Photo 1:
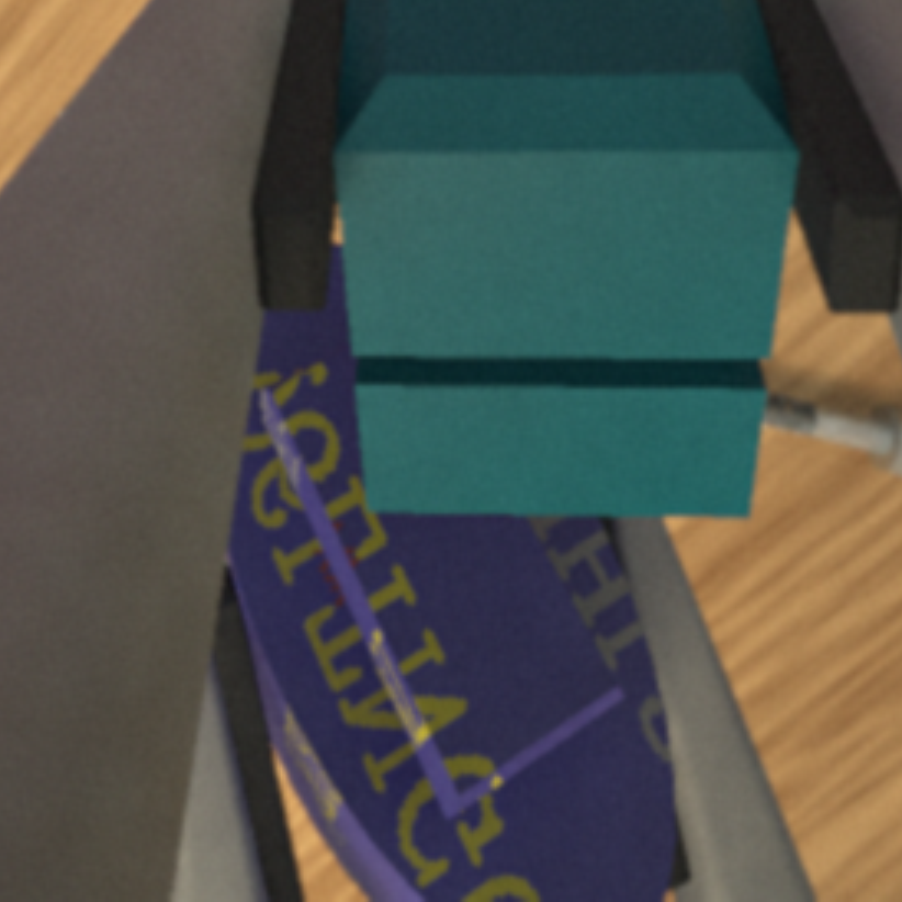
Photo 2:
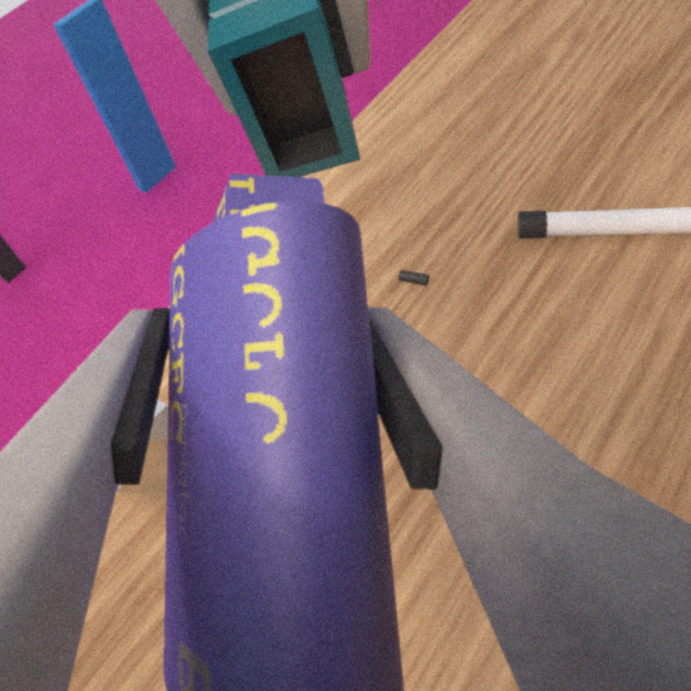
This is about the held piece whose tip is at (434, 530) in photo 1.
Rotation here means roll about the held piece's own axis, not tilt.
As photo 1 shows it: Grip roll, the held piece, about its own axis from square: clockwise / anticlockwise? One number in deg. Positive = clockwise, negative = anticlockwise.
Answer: -10
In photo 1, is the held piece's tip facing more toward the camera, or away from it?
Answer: toward
